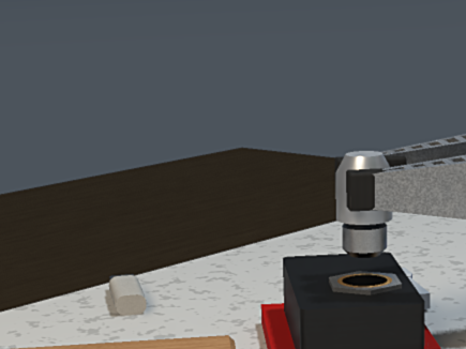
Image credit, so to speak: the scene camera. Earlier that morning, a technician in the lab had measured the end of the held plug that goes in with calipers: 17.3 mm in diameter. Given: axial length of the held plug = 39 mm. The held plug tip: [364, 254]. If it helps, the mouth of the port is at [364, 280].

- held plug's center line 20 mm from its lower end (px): [364, 203]
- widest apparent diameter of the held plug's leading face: 31 px
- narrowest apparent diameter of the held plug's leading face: 7 px
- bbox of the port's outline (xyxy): [341, 274, 387, 286]
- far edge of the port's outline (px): [364, 274]
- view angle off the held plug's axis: 76°
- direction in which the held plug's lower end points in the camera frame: [0.04, 0.94, 0.34]
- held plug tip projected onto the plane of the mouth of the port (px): [364, 280]
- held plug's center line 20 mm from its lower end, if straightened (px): [364, 203]
